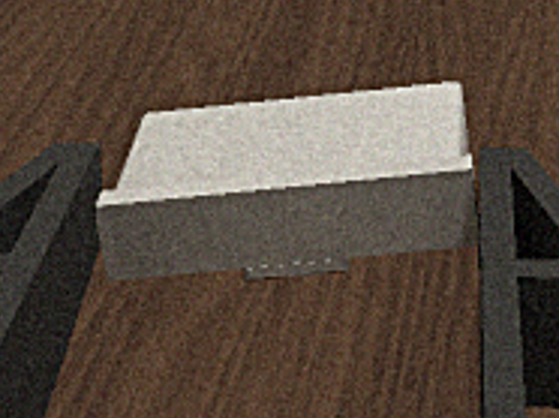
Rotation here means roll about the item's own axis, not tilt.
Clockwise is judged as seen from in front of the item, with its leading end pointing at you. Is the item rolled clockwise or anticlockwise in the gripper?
Clockwise
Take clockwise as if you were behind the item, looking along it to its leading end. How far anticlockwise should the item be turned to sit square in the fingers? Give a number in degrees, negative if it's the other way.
-7
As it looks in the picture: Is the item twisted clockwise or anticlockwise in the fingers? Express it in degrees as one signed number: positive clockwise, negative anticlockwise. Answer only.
-7
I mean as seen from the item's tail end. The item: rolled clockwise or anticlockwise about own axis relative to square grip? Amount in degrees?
7° anticlockwise
